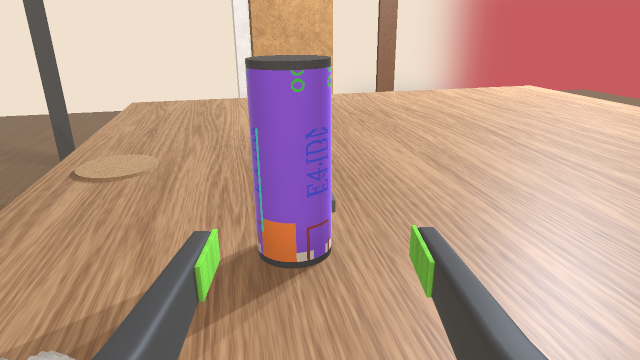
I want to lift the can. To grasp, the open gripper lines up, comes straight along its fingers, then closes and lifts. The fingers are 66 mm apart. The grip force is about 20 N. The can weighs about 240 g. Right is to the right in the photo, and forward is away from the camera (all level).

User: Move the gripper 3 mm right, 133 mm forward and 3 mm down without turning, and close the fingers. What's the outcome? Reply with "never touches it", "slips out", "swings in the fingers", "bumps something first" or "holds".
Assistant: bumps something first

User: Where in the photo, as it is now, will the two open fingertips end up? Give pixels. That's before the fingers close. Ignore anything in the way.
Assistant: [270, 146] and [373, 145]

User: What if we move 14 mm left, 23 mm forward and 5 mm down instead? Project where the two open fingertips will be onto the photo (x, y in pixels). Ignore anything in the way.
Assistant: [198, 228] and [363, 225]

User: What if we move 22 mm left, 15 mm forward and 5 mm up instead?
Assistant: [167, 213] and [343, 210]

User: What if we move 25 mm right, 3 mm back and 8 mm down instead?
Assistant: [291, 267] and [482, 263]

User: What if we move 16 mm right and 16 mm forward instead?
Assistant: [271, 223] and [444, 220]
